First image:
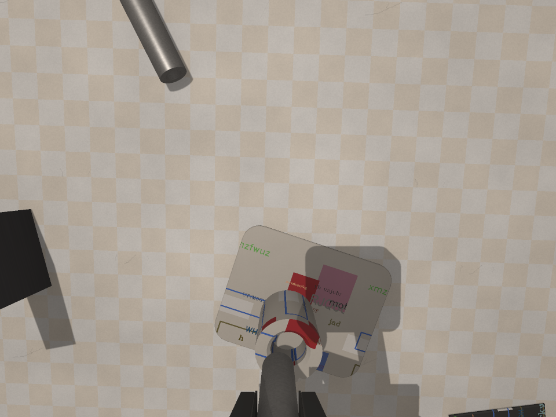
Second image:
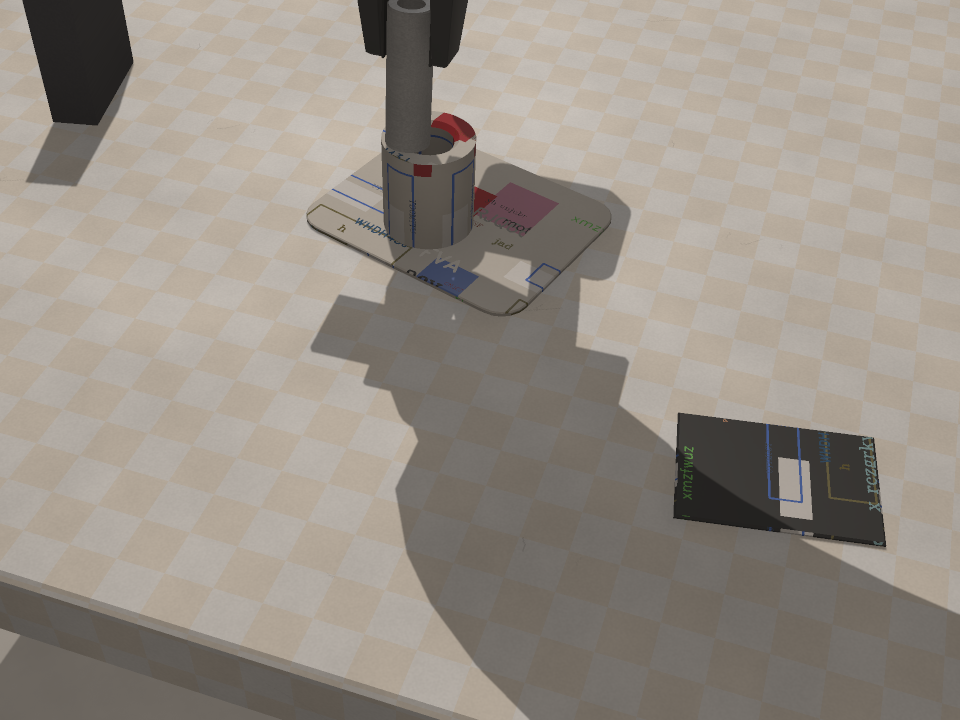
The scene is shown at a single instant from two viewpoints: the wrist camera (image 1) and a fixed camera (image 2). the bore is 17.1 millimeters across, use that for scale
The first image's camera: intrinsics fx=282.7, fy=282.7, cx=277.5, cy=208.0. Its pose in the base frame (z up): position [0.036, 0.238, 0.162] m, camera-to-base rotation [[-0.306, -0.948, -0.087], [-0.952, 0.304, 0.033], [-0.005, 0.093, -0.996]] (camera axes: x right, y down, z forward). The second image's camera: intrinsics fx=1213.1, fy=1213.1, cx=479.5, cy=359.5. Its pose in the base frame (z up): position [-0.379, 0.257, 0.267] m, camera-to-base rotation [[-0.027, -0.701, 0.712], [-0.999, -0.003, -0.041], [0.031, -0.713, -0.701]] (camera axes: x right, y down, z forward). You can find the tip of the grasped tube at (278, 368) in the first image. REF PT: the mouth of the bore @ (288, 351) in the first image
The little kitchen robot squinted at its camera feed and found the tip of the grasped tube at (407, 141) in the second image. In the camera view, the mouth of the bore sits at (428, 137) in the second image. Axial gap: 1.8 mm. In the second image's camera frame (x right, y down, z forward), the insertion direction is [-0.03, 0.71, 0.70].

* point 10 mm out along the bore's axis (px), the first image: (289, 365)
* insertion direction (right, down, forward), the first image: [0.00, -0.09, 1.00]
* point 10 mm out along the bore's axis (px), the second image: (428, 111)
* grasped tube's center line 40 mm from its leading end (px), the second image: (410, 26)
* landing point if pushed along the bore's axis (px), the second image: (407, 146)
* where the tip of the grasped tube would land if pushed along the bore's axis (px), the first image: (278, 365)
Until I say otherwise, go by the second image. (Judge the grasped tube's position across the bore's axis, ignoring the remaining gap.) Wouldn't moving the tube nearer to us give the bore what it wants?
No
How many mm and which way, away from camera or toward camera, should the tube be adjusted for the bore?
5 mm away from the camera.
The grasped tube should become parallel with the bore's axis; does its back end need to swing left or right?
left
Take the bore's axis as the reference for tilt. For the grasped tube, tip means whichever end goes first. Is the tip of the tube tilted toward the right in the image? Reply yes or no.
no
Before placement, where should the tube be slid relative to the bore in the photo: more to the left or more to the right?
It should be slid more to the right.
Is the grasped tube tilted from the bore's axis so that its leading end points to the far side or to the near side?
near side
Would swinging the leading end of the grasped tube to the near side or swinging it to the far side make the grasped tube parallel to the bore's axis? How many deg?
far side, 5°
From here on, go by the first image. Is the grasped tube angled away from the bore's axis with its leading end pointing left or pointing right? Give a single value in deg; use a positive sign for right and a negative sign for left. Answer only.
0
